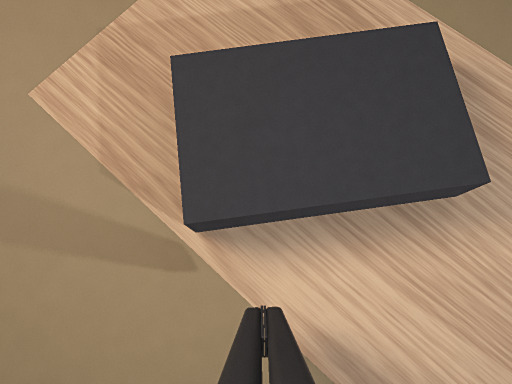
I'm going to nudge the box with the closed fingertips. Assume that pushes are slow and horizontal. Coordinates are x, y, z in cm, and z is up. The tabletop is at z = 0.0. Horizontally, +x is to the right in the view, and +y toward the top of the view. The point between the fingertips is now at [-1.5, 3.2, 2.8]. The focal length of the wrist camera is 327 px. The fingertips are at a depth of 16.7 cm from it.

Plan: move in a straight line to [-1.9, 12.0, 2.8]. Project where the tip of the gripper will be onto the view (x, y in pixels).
[256, 154]

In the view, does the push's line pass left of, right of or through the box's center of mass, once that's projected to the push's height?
Left of it

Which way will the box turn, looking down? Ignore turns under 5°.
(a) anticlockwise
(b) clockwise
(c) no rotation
b
